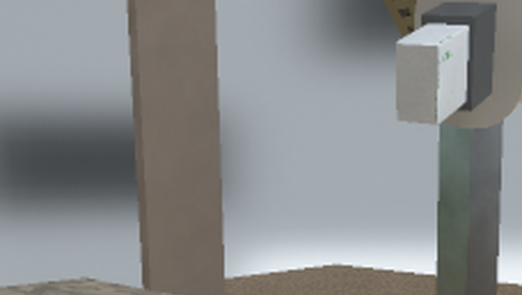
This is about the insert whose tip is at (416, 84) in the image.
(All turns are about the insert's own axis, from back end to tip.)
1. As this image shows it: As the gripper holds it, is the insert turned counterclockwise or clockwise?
clockwise
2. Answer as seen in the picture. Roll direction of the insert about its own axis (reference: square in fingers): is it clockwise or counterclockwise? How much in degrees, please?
clockwise, 8°
